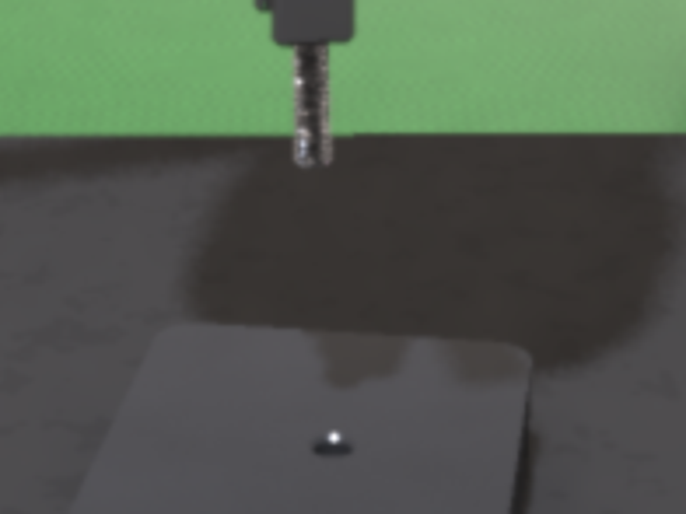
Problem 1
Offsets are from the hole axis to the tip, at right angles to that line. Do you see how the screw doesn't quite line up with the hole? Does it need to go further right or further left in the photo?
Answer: It needs to go further right.
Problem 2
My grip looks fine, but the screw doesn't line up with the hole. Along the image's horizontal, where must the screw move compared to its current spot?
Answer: To the right of it.
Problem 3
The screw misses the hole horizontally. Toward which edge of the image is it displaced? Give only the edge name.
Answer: left
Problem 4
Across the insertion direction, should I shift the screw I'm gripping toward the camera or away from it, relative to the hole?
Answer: I should shift it away from the camera.
